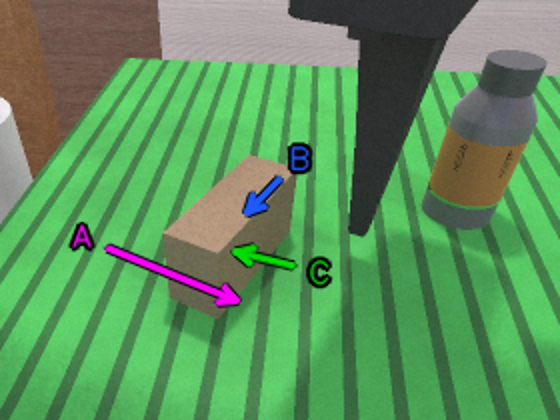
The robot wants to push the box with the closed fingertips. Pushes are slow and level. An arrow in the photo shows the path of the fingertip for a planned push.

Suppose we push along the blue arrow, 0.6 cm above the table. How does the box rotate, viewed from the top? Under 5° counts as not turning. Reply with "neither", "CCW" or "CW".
neither
